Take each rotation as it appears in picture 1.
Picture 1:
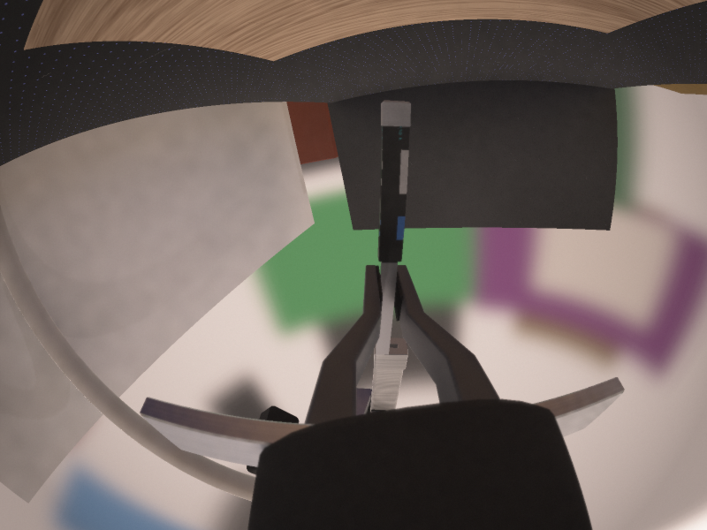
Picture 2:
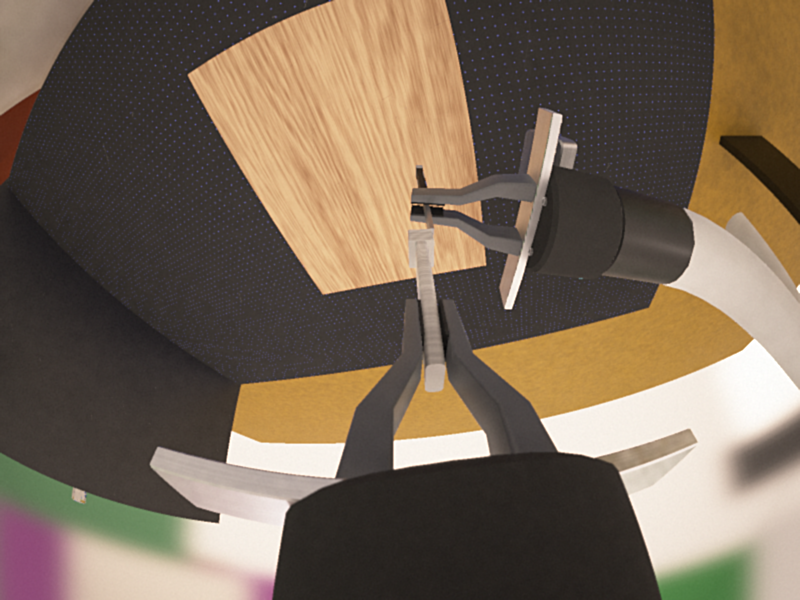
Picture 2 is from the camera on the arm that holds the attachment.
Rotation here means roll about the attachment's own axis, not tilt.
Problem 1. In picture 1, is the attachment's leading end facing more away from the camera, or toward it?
Toward
